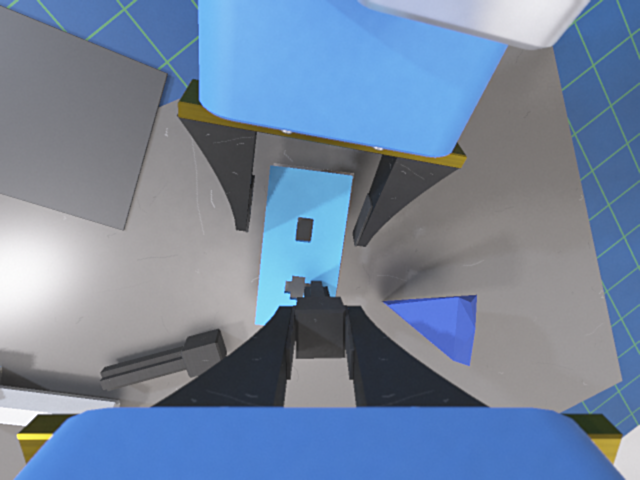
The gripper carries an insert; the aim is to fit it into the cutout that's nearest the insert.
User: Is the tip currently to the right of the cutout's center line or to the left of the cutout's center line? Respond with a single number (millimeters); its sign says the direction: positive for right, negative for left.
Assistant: 9.6
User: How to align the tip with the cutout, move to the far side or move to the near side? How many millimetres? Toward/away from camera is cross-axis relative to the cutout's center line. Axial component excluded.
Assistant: Near side, 0.9 mm
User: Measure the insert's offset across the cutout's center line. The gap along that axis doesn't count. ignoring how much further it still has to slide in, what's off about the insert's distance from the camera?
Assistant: it's too far
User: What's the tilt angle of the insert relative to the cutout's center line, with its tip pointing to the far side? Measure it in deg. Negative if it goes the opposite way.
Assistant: 8
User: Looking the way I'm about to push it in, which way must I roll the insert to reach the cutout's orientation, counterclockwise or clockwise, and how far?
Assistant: Clockwise, 7°.
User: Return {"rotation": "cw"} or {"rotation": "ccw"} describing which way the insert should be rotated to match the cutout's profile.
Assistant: {"rotation": "cw"}
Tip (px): (316, 291)
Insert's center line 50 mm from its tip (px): (319, 321)
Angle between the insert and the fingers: 13 degrees
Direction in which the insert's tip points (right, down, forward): [-0.03, -0.07, 1.00]
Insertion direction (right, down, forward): [-0.01, -0.21, 0.98]
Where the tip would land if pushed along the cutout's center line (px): (316, 291)
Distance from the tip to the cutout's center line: 9.6 mm
